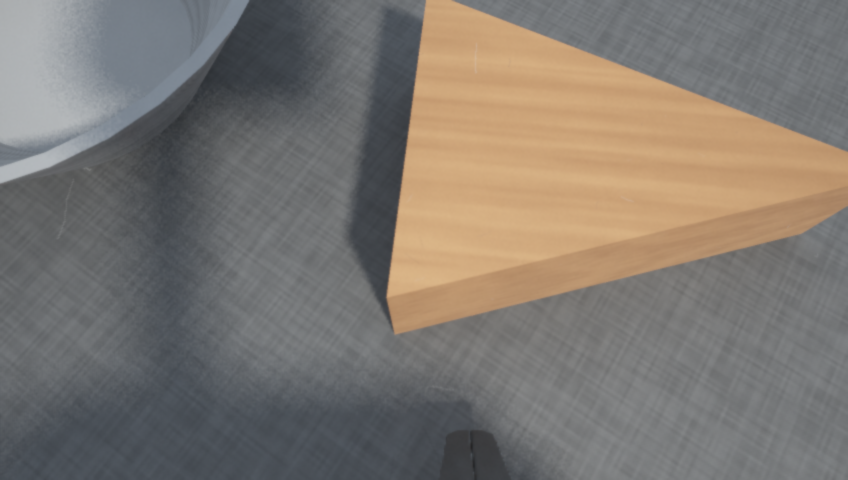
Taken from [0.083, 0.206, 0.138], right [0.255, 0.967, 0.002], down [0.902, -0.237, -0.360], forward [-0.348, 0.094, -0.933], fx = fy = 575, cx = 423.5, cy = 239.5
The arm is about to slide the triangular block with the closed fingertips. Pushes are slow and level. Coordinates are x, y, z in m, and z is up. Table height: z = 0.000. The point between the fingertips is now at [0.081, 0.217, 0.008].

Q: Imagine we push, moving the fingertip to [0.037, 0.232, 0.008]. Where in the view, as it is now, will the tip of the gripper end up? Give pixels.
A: [476, 239]

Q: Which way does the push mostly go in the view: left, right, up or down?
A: up

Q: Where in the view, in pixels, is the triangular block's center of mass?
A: [553, 179]

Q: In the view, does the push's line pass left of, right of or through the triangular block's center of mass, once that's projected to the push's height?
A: Left of it

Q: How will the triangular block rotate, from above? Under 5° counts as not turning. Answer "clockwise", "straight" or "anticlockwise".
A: clockwise
